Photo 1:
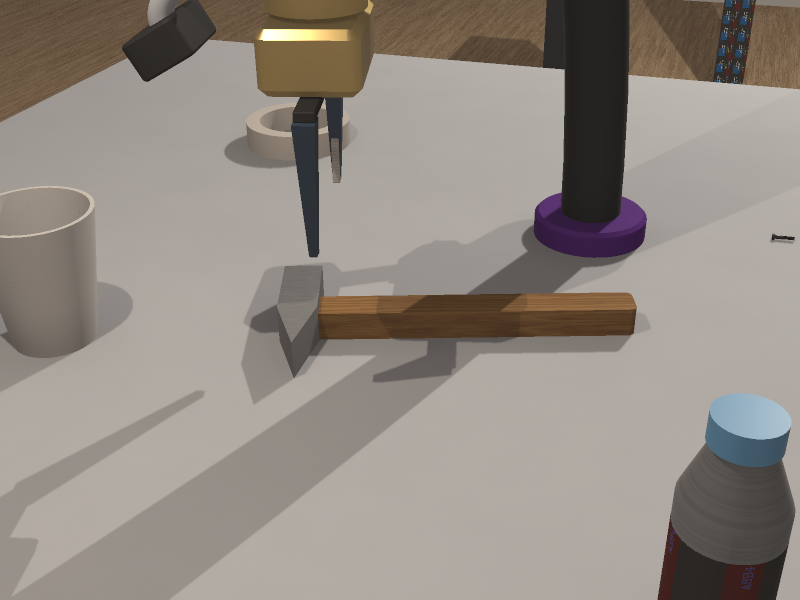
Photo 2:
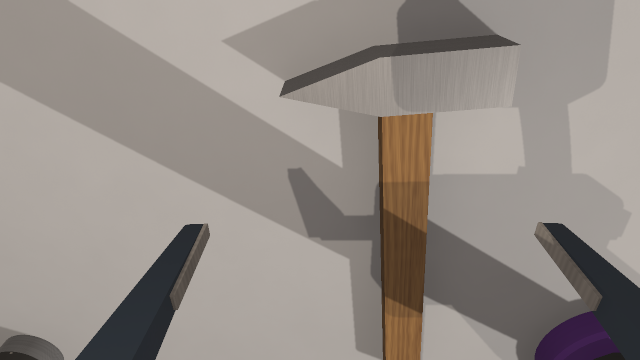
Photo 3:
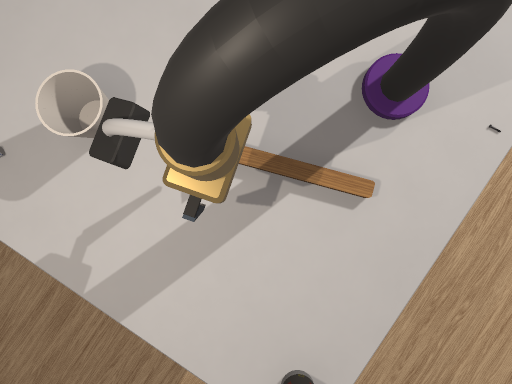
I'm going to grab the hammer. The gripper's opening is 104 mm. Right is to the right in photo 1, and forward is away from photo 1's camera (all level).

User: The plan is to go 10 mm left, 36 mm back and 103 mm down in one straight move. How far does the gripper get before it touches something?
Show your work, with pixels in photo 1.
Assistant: Path of the gripper's tip: (326, 215) to (315, 384)
Height above the table: 99 mm to -4 mm
After 84 mm, a finger hits the hammer at (331, 305).
Answer: About 84 mm
